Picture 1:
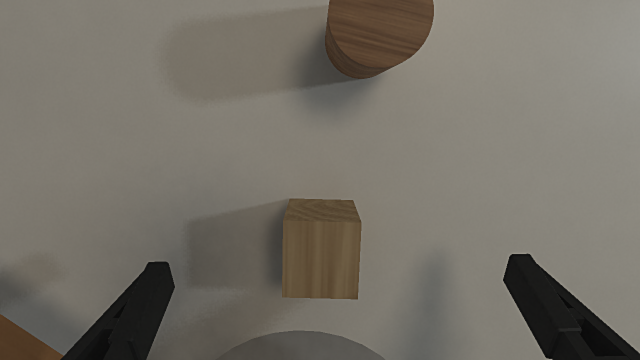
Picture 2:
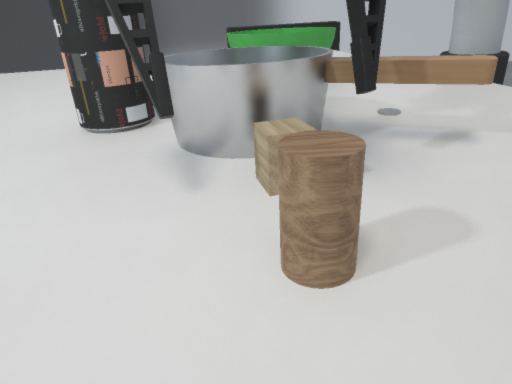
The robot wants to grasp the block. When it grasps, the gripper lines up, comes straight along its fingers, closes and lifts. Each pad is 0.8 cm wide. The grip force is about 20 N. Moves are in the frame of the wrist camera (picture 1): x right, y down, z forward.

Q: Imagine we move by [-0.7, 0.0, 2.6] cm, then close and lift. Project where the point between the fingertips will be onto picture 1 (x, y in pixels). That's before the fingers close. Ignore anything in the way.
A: [317, 254]

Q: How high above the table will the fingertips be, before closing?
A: 1.9 cm

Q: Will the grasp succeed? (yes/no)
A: yes

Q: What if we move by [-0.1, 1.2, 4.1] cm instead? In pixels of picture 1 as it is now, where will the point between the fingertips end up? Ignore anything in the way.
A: [332, 279]

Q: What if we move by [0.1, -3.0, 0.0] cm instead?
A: [343, 171]
